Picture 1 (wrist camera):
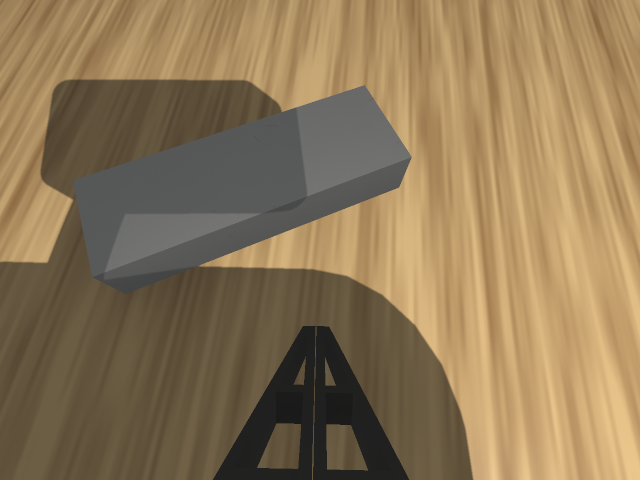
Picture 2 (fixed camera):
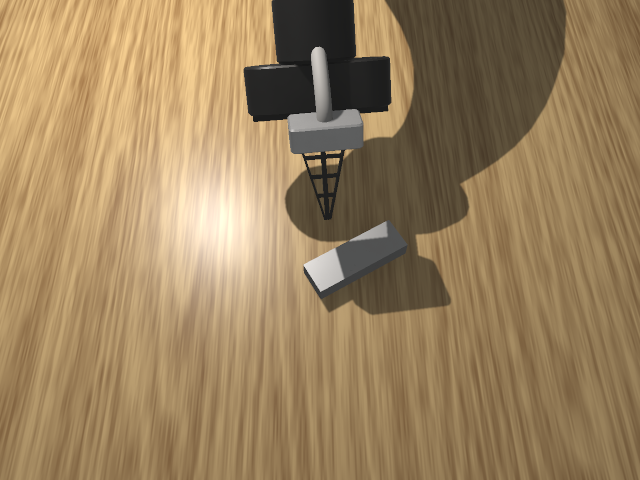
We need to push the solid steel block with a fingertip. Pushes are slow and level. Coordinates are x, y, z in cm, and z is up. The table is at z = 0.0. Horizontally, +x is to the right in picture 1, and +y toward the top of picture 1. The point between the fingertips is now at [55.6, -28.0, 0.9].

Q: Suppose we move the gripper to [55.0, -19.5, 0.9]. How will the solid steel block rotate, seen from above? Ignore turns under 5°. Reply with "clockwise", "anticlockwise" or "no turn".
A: anticlockwise

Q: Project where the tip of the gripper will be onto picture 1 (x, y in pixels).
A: [298, 101]
